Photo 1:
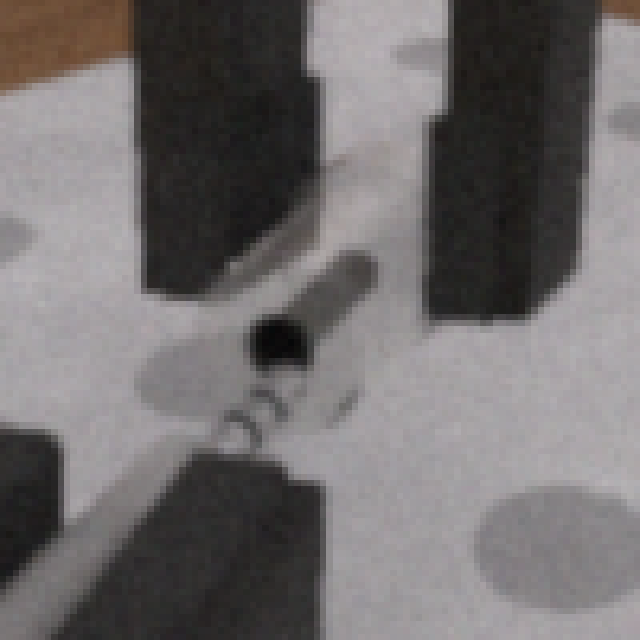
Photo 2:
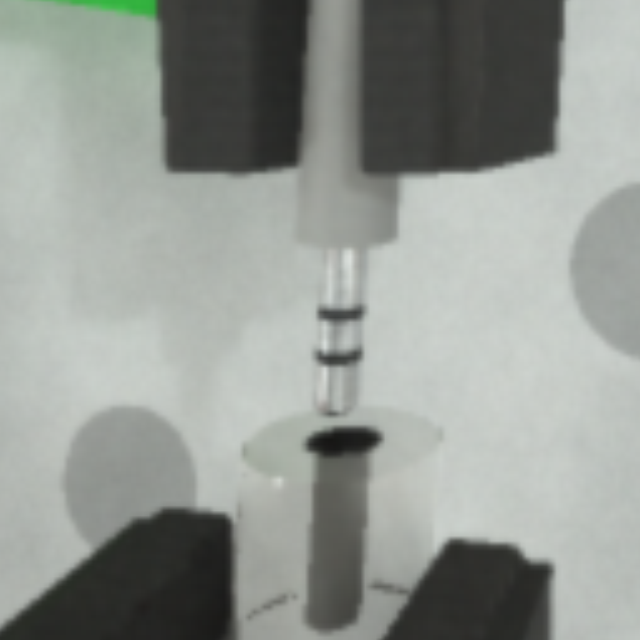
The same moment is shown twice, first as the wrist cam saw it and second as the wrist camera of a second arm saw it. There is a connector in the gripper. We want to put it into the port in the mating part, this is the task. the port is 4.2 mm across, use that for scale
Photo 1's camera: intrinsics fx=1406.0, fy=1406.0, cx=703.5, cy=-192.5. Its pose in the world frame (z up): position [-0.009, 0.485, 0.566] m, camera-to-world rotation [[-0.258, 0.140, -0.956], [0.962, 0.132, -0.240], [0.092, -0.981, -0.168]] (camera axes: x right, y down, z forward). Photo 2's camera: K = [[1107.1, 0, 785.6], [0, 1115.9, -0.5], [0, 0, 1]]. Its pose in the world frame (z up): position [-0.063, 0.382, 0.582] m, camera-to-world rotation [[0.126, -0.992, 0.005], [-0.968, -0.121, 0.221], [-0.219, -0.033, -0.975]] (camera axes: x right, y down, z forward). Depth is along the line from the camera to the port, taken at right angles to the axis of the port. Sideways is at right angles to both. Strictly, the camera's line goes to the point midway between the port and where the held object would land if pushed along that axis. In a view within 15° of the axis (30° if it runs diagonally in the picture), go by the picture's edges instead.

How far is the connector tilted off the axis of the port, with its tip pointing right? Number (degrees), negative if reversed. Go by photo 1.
0
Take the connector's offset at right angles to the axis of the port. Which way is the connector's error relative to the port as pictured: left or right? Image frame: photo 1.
Right
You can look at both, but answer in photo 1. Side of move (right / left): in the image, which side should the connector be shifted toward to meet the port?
Left
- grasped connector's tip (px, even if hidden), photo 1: (290, 381)
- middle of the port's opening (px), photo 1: (279, 348)
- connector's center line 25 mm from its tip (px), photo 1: (90, 594)
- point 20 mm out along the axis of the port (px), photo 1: (128, 499)
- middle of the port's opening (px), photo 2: (344, 441)
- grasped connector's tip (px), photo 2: (335, 409)
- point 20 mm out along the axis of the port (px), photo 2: (360, 190)
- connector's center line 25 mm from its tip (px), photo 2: (355, 102)
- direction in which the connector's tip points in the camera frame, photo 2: [-0.07, 1.00, 0.00]
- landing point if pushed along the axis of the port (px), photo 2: (334, 430)
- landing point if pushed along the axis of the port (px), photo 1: (300, 370)
